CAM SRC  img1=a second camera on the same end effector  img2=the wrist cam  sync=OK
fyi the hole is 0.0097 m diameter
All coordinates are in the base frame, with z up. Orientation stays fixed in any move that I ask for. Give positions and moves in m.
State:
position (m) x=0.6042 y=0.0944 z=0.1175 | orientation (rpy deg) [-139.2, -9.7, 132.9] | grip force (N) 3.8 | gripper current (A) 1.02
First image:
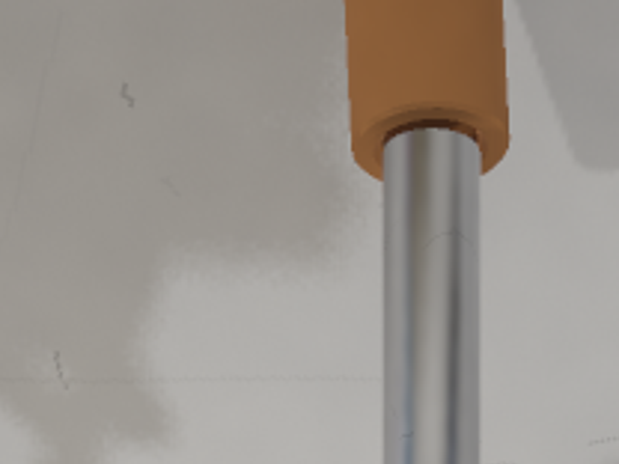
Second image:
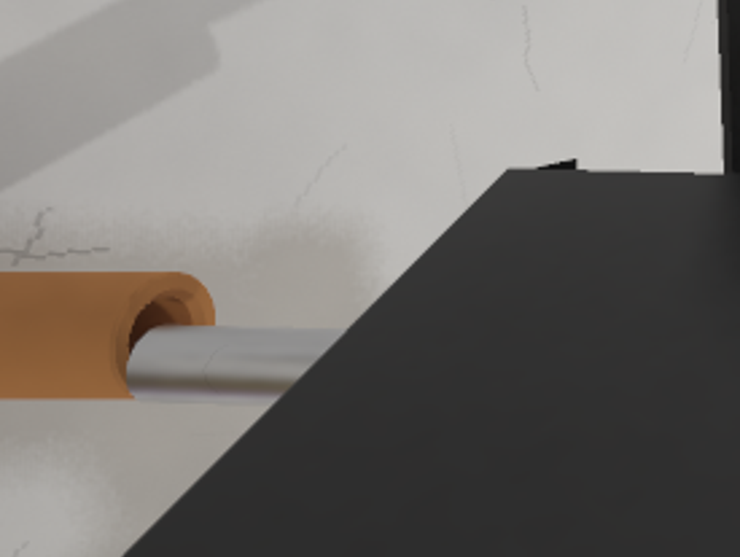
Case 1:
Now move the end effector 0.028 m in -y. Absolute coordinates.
x=0.6042 y=0.0664 z=0.1175

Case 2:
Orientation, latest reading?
[-139.2, -9.7, 132.9]
